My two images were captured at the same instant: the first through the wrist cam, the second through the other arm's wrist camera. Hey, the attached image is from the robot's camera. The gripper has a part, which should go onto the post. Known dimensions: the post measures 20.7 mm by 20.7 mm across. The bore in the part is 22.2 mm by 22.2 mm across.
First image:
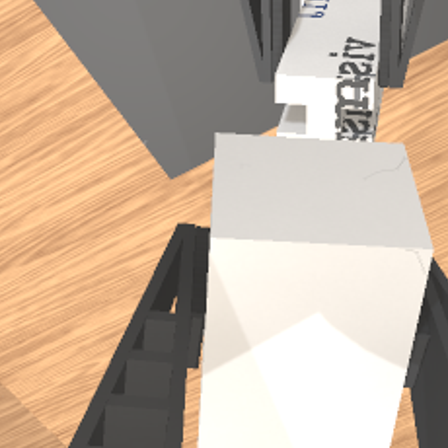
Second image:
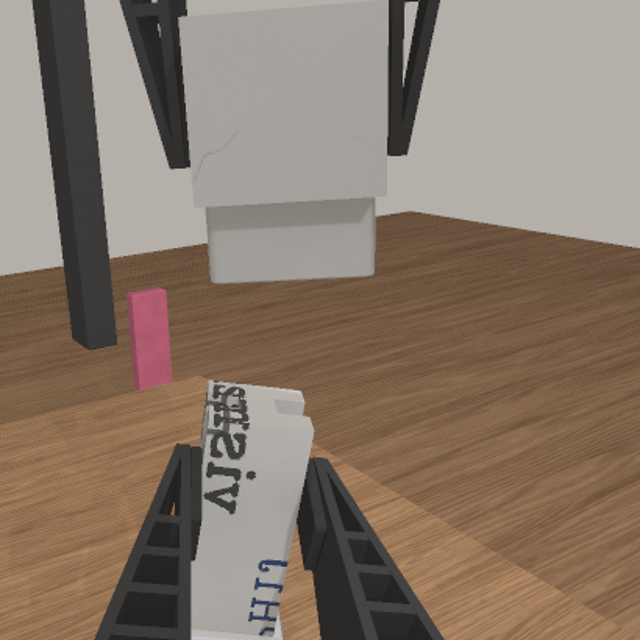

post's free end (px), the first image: x=323, y=121
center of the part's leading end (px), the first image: x=292, y=204
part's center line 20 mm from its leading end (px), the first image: x=297, y=271
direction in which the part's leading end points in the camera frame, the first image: [-0.02, -0.53, 0.85]
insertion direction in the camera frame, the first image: [0.19, -0.53, 0.83]
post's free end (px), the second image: x=258, y=403
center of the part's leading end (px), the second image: x=291, y=262
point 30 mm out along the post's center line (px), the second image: x=282, y=262
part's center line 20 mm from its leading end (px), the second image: x=287, y=156
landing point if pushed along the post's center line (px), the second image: x=267, y=403
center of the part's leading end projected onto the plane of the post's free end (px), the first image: x=314, y=124
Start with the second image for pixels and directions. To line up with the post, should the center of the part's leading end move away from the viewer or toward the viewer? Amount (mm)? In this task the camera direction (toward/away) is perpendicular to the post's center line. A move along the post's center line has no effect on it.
1.2 mm toward
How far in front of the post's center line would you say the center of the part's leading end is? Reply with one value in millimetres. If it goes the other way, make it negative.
-1.2
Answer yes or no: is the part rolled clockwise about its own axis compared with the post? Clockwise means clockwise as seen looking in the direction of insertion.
yes
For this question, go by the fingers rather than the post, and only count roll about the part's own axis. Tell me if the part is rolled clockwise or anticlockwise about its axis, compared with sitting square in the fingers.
anticlockwise
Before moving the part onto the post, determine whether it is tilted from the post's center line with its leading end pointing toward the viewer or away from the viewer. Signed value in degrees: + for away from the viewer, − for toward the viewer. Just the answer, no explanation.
1.7
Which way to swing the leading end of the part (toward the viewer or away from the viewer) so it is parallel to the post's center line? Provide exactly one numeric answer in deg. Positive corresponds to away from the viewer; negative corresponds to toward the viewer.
-1.7
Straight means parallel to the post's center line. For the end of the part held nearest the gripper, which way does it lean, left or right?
left
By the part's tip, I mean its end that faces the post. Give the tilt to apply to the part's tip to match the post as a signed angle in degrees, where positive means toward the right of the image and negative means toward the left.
-11.7°
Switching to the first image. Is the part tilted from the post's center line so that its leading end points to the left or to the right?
left
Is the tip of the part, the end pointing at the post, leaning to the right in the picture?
No
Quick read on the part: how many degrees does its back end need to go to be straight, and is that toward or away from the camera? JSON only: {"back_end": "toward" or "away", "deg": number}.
{"back_end": "away", "deg": 2.7}
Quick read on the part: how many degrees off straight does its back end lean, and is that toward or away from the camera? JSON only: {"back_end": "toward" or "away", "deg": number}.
{"back_end": "toward", "deg": 2.7}
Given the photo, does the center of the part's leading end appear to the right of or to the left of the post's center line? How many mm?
1.7 mm left
